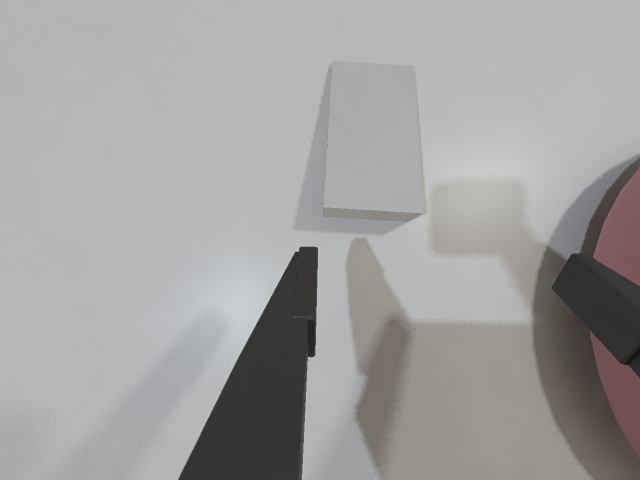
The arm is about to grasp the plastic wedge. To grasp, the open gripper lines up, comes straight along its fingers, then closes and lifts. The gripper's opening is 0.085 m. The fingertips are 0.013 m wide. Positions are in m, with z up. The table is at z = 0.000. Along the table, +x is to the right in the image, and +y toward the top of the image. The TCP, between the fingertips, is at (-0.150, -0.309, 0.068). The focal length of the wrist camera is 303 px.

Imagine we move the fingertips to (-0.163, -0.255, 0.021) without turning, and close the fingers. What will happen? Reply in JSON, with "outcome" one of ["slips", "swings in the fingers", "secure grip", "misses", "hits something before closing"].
{"outcome": "secure grip"}

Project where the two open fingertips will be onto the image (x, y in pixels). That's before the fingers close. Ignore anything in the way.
(293, 164) and (455, 169)

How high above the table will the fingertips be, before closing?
0.021 m
